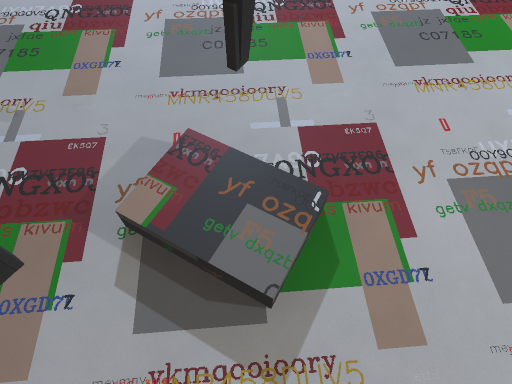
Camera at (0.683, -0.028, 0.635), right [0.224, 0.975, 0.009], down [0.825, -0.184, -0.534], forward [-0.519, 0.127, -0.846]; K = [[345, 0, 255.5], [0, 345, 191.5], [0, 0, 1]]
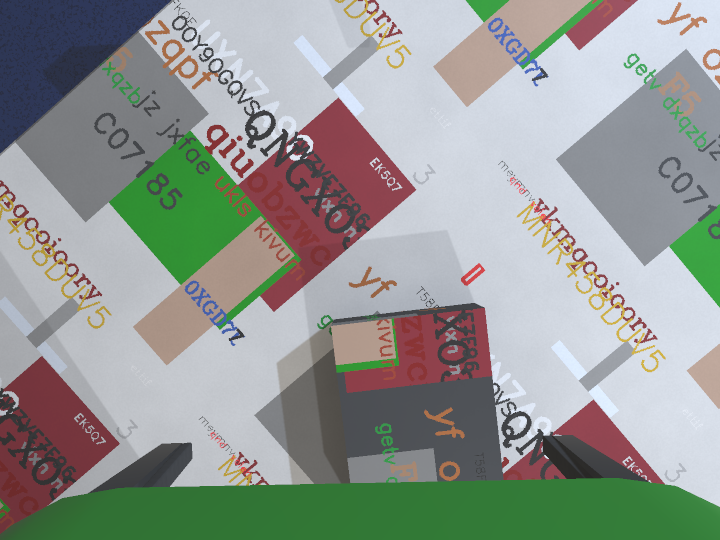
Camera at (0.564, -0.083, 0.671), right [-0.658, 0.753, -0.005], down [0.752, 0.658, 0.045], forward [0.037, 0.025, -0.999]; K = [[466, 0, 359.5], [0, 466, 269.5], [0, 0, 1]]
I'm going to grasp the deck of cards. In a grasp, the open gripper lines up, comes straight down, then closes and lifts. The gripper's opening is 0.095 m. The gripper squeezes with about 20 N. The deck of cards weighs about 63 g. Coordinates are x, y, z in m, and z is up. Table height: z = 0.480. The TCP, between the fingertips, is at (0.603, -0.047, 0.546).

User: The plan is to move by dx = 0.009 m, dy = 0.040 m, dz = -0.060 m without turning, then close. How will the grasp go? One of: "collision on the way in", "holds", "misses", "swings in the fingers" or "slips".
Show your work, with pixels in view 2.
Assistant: Open fingertips: (308, 466) and (544, 462)
Their height above the table: 0.007 m
Way in: clear.
The fingers overlap it by 0.010 m from their tips.
Width at the pads: 0.058 m
Once gripped, the pads press on it about 5° from head-on.
Weight: about 63 g
Center of mass: (417, 415), 0.021 m horizontally from the middle of where it's gripped
The pads can hold that.
Answer: holds

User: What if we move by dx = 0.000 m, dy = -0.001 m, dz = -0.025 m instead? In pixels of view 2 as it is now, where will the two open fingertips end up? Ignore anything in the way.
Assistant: (217, 414) and (509, 408)

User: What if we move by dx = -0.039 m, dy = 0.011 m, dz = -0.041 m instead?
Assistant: (329, 340) and (594, 334)

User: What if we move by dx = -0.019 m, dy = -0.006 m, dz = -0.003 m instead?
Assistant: (225, 381) and (570, 374)

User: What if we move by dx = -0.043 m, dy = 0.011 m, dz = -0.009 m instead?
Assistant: (328, 350) and (657, 343)

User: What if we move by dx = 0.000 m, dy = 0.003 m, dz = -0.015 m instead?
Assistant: (218, 435) and (530, 429)

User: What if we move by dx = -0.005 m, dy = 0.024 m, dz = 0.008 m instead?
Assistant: (265, 508) and (636, 500)
